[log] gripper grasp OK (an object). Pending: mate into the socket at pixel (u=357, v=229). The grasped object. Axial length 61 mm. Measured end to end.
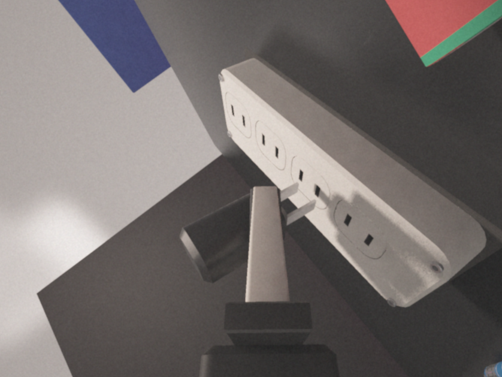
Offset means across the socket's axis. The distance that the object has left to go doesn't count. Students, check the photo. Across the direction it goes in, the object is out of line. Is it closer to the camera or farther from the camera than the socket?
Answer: Farther

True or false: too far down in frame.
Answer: False

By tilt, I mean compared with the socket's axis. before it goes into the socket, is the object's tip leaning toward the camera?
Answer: no

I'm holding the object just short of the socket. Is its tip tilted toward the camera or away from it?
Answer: Away from the camera.

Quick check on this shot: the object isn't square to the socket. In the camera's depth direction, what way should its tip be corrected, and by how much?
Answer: Toward the camera, 2°
